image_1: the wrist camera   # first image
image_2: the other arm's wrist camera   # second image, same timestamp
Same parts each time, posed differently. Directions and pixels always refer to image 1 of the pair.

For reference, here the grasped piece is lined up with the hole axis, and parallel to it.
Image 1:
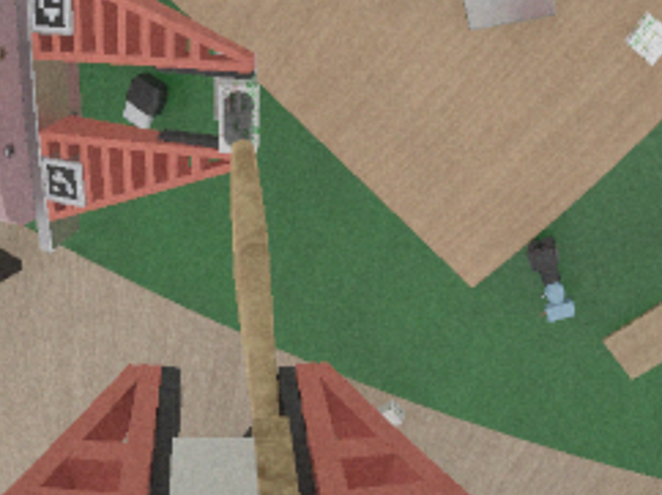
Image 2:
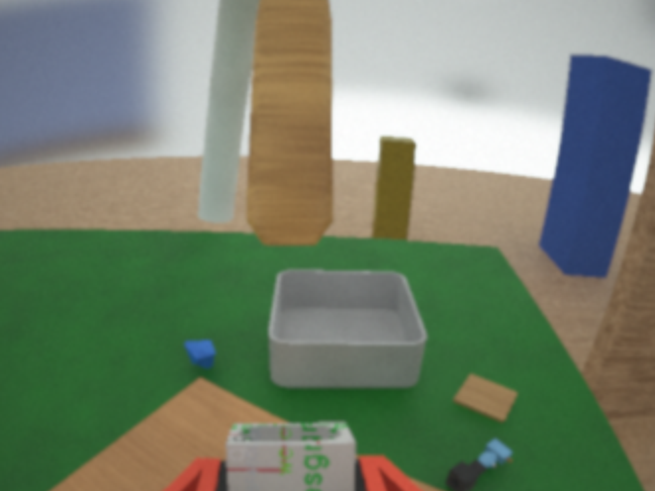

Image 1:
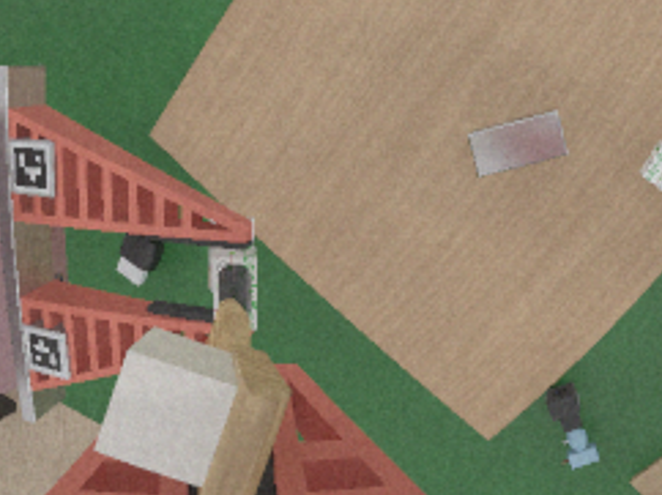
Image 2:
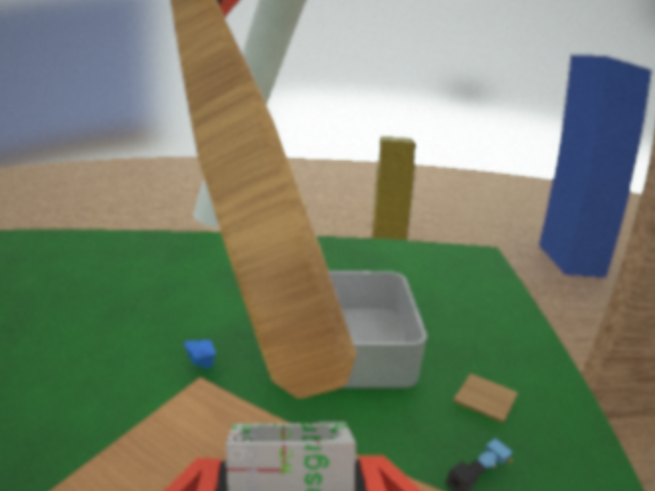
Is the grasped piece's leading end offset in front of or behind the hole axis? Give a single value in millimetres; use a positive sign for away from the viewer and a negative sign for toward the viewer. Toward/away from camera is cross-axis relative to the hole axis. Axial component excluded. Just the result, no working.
5.2

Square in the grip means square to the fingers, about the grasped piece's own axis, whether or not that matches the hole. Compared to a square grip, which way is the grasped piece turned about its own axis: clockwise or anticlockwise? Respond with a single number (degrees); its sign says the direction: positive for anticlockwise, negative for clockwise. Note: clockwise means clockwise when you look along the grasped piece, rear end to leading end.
-19
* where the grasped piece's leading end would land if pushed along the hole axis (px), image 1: (223, 312)

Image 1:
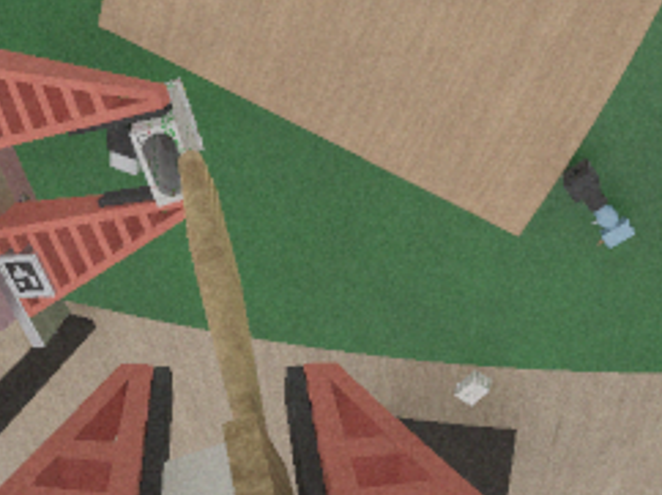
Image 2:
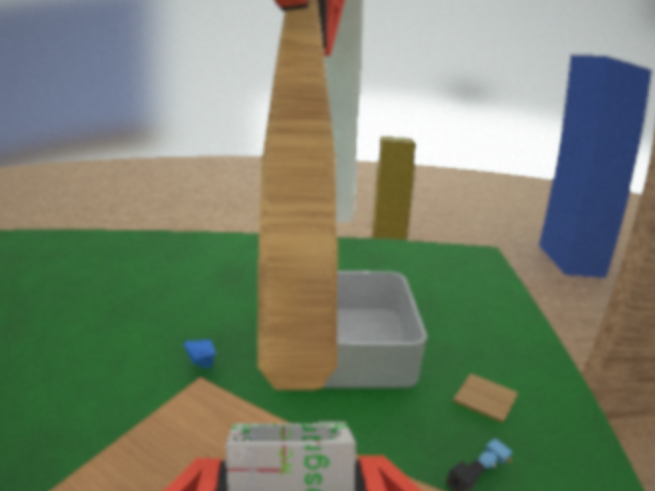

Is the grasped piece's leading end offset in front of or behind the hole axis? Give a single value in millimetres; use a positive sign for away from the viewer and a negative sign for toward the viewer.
-1.0

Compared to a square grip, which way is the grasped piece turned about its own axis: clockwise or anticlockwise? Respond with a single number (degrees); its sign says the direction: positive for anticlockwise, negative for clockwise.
22
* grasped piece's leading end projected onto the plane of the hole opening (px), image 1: (196, 162)

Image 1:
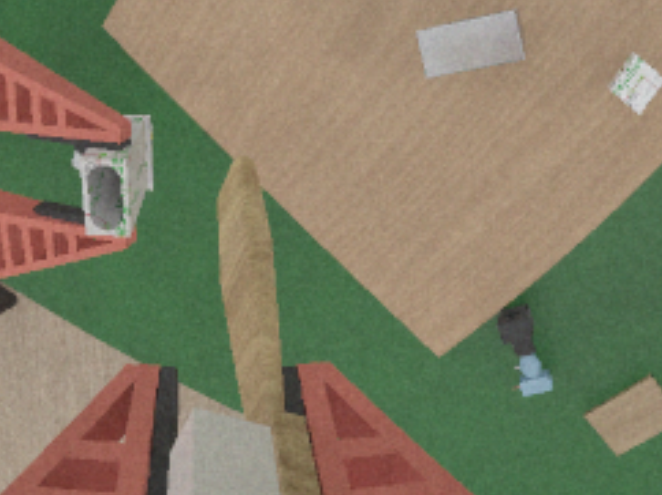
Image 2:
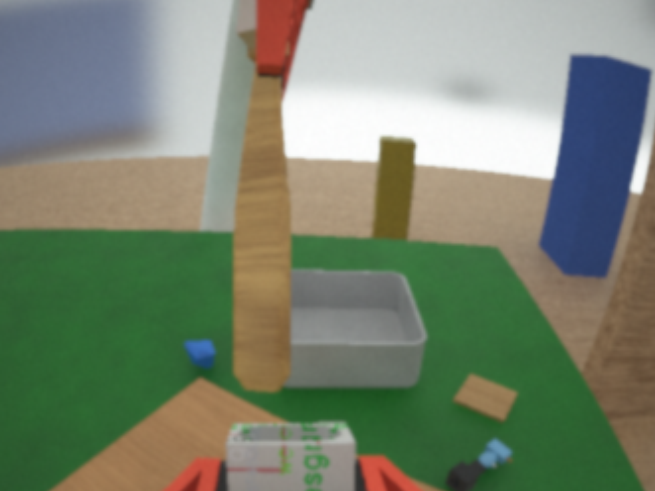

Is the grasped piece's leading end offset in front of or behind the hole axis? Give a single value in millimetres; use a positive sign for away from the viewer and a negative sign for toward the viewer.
-14.7

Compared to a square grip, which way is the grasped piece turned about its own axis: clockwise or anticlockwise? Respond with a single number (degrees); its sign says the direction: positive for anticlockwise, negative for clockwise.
-22
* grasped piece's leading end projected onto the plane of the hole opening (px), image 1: (235, 177)
